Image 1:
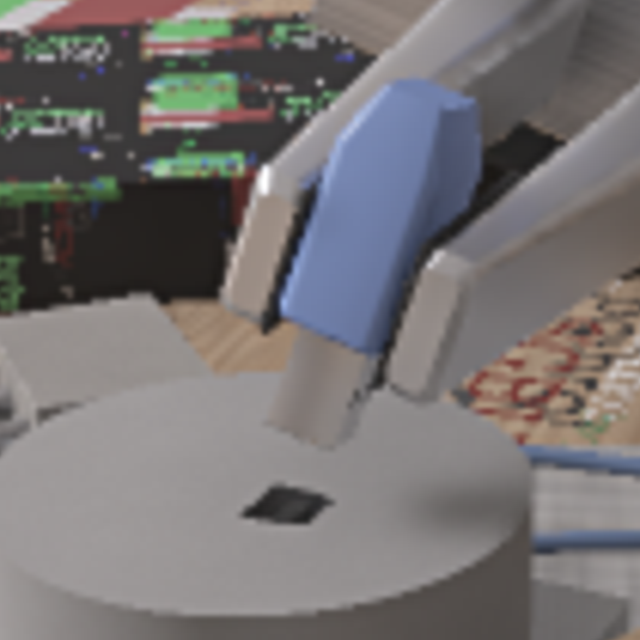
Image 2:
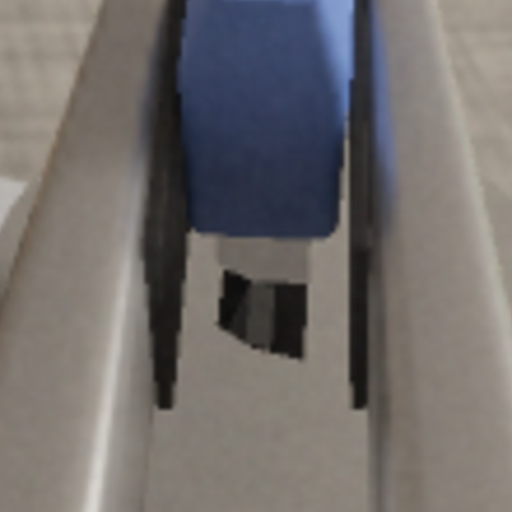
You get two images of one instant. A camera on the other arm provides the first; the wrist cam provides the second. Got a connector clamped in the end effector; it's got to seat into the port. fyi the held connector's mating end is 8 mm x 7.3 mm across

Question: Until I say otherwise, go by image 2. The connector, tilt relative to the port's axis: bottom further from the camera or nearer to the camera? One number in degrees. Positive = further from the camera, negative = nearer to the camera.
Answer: 16

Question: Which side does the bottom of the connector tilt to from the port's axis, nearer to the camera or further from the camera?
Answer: Further
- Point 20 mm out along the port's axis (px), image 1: [283, 328]
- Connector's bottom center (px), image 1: [312, 430]

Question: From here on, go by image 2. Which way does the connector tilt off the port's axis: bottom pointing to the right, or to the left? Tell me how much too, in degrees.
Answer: Right, 12°

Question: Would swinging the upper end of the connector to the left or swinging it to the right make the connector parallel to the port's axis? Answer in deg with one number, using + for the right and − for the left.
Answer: 12
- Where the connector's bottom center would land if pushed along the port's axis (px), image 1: [314, 508]
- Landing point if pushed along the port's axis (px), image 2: [233, 307]

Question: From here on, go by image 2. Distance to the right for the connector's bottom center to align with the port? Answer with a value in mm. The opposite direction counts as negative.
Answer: 2.3

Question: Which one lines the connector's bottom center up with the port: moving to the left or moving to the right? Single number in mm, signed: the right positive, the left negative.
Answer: 2.3
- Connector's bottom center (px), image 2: [265, 237]

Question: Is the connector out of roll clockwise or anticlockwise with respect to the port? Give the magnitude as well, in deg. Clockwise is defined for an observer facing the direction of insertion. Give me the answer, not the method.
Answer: Anticlockwise, 2°
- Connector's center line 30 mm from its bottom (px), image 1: [408, 158]
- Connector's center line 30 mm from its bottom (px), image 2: [270, 7]
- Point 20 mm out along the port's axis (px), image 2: [341, 146]
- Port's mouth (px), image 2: [263, 308]
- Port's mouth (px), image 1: [289, 506]
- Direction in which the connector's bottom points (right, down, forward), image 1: [-0.29, 0.87, 0.39]

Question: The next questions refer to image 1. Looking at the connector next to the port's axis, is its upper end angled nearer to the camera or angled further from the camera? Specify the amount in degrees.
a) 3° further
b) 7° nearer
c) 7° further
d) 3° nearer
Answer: a

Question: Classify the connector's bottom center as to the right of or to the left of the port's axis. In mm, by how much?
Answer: Right, 2.6 mm

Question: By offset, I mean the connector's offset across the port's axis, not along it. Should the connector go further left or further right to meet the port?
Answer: left
